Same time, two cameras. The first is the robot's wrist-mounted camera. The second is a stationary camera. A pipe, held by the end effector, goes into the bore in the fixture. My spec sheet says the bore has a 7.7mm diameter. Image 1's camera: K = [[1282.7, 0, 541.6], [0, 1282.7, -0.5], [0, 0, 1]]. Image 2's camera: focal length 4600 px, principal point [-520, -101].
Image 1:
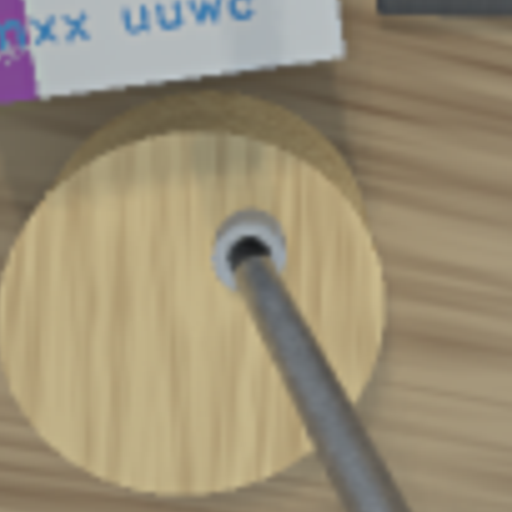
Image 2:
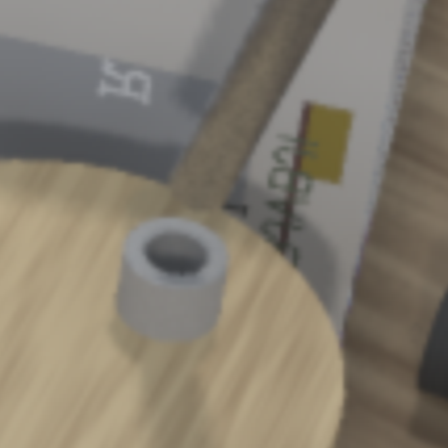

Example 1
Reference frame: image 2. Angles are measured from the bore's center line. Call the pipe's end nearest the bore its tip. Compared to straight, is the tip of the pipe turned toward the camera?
No
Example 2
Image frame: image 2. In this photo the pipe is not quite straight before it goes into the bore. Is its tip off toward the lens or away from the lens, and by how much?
Away from the lens, 12°
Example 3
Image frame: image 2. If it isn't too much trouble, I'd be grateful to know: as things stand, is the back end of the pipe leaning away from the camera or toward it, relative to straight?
Toward
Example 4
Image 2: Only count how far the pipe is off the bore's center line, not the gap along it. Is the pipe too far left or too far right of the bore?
right
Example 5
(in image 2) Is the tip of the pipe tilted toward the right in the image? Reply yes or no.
no
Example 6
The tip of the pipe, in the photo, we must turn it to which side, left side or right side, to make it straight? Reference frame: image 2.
right
